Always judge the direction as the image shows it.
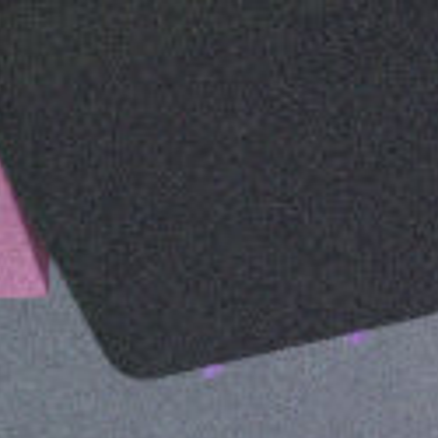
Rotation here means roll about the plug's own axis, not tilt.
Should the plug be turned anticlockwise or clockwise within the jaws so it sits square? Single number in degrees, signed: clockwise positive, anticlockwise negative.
10.2
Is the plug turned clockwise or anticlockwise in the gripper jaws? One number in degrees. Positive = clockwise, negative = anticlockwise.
-10.2
